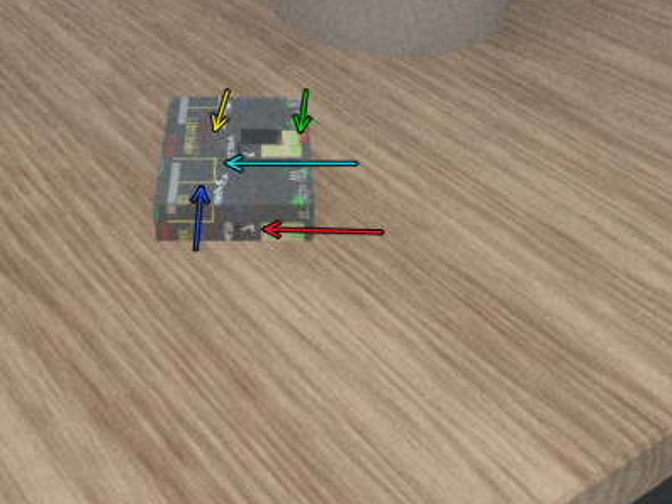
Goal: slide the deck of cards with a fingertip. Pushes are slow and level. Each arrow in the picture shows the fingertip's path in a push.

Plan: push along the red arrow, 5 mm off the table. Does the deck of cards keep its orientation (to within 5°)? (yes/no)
no
